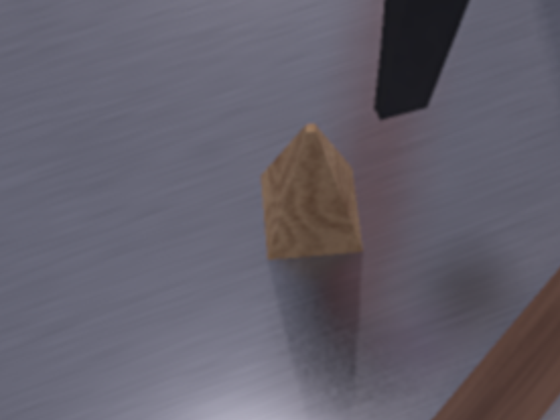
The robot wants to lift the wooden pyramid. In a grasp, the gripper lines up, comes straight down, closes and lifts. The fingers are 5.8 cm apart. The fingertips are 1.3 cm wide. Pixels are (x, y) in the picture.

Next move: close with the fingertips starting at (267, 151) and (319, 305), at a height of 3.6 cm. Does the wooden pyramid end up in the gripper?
No
